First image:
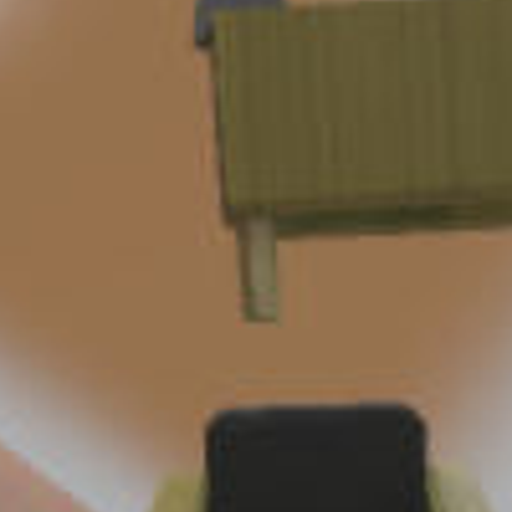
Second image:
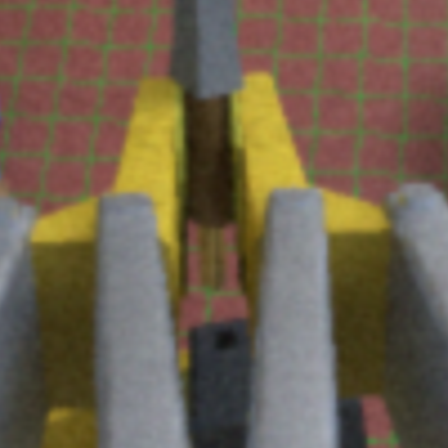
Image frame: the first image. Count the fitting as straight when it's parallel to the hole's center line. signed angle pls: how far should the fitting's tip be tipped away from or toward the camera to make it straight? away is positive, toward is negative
+8°

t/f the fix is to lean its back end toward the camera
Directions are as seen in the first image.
true

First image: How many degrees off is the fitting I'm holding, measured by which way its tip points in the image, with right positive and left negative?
2°

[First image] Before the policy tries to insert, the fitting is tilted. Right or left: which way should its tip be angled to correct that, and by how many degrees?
Left, 2 degrees

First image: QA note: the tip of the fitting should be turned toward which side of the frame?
Left
